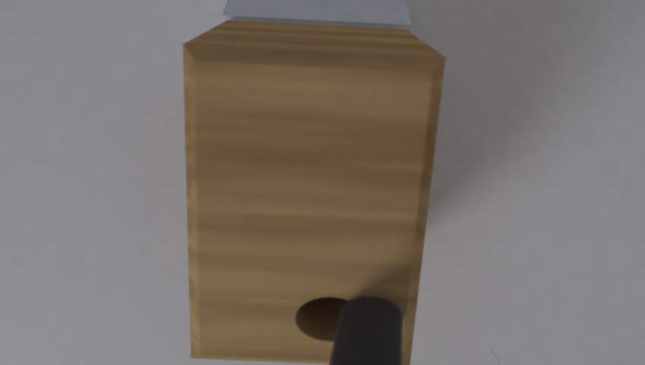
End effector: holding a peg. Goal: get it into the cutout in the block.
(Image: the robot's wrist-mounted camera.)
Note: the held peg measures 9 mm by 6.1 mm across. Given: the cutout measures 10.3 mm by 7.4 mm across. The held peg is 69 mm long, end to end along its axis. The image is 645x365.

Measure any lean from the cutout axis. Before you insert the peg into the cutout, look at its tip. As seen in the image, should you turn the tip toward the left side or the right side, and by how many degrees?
The left side, 8 degrees
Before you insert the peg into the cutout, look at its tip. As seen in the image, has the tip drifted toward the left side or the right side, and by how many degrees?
The right side, 8 degrees
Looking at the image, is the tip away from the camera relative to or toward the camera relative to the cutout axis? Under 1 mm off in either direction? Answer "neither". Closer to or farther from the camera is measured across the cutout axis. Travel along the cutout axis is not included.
neither
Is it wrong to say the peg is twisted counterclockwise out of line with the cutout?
No
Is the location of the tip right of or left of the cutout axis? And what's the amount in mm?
Right, 5.9 mm
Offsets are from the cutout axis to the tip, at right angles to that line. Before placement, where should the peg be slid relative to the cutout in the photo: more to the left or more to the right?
It should be slid more to the left.
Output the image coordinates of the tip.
(371, 315)
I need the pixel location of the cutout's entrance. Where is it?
(330, 319)
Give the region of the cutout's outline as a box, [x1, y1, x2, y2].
[295, 297, 365, 341]
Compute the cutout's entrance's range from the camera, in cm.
9.1 cm
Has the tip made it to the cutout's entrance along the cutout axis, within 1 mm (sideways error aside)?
Yes
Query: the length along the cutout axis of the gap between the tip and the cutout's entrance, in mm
0.8 mm
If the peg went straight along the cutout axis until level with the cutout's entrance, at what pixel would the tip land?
(370, 312)
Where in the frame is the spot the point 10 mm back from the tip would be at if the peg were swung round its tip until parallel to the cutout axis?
(377, 357)
